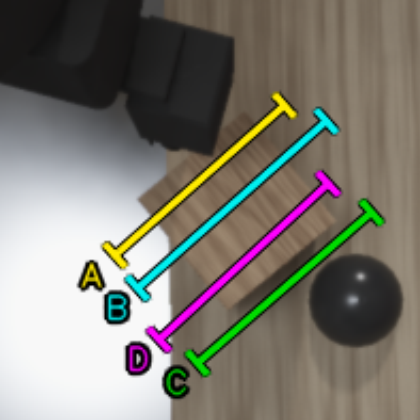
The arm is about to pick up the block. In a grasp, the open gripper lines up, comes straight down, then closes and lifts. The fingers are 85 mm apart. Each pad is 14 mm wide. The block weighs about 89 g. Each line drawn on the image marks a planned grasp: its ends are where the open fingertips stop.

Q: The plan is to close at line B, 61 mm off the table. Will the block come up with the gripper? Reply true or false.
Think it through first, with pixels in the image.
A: Open fingertips: [137, 288] and [326, 121]
Way in: clear.
The fingers overlap it by 6 mm from their tips.
Width at the pads: 46 mm
Once gripped, the pads press on it head-on.
Weight: about 89 g
Center of mass: [235, 220], 3 mm horizontally from the middle of where it's gripped
The pads can hold that.
Answer: true
